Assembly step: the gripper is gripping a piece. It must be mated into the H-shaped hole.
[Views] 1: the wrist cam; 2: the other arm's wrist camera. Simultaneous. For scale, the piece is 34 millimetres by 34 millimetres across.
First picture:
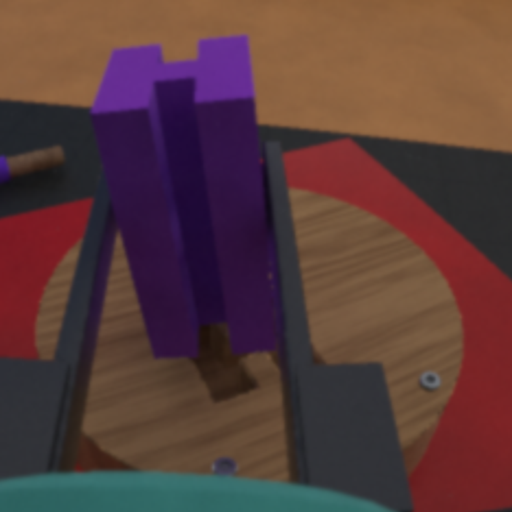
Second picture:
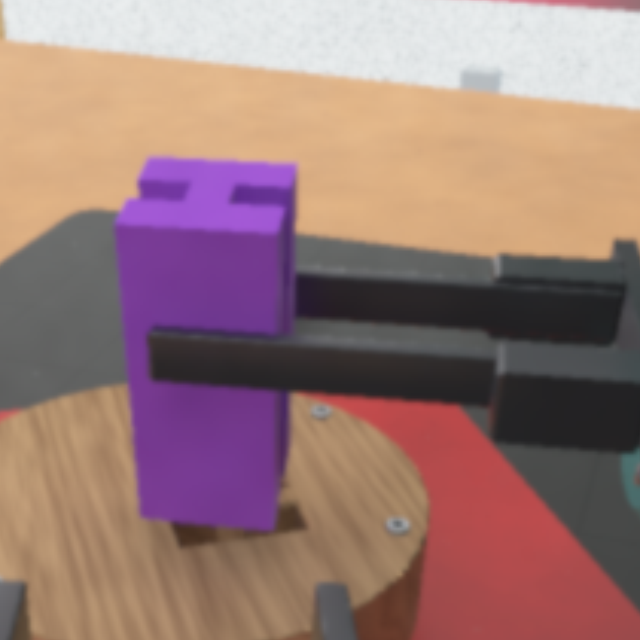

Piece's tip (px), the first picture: (215, 311)
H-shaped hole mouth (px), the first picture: (245, 341)
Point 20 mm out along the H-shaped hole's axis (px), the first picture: (247, 296)
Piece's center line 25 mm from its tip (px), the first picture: (204, 248)
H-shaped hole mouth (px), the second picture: (230, 502)
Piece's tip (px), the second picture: (217, 483)
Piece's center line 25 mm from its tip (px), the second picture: (215, 402)
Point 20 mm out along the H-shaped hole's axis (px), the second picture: (230, 437)
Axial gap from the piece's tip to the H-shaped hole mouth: 11.4 mm
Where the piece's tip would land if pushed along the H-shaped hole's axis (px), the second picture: (217, 520)
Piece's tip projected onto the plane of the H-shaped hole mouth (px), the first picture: (214, 337)
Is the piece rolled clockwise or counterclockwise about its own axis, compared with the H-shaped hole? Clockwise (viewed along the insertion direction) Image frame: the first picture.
Clockwise
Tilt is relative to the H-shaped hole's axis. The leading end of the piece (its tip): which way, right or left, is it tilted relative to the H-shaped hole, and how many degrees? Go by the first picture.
Right, 7°
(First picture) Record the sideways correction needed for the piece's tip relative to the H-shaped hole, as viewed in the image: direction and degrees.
Left, 7°
